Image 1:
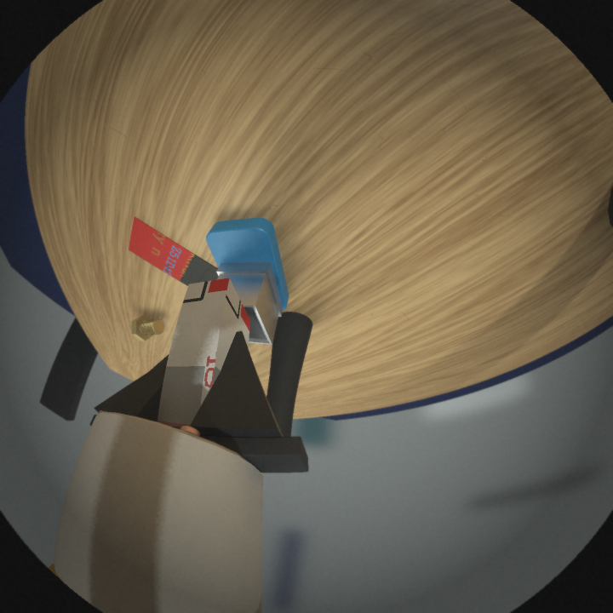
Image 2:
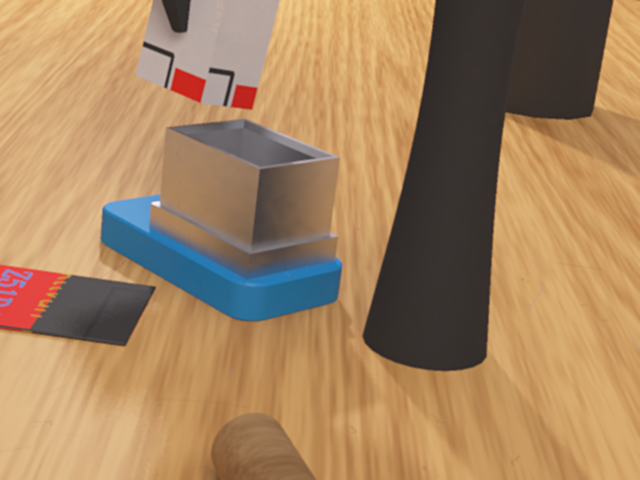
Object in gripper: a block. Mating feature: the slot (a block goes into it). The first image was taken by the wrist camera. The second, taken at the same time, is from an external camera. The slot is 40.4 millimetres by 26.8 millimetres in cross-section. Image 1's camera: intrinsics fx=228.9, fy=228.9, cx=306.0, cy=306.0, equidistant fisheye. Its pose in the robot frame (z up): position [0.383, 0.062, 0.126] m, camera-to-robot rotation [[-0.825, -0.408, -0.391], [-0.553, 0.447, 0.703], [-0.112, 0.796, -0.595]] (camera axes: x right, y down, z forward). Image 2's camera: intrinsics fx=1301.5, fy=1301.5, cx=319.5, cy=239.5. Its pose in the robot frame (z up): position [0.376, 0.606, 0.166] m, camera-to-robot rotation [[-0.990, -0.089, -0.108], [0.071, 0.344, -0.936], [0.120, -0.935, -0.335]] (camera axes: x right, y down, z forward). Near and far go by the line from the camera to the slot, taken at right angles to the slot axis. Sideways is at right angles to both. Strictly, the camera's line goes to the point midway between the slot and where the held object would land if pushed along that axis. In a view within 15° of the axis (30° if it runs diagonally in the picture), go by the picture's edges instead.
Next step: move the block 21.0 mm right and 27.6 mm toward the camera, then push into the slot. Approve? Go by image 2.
No. Tilt the block's rear end 8° left and 6° toward the camera, pivoting on its leading end. Then make that move, and guide it straight in.
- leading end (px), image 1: (221, 303)
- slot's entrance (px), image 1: (241, 326)
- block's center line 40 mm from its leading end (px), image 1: (210, 373)
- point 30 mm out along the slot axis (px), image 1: (229, 366)
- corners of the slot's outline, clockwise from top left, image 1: (212, 307), (251, 309), (266, 341), (233, 339)
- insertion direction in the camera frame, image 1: [0.11, -0.80, 0.59]
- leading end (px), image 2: (193, 92)
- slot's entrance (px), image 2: (252, 142)
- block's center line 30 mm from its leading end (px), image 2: (214, 6)
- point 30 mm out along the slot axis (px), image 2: (261, 51)
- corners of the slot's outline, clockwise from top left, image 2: (181, 129), (244, 122), (324, 155), (261, 164)
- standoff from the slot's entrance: 7.5 mm
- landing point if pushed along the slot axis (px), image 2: (191, 113)
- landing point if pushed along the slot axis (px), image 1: (225, 293)

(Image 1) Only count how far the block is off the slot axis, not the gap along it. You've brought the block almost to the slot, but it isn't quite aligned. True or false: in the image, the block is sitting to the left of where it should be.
True
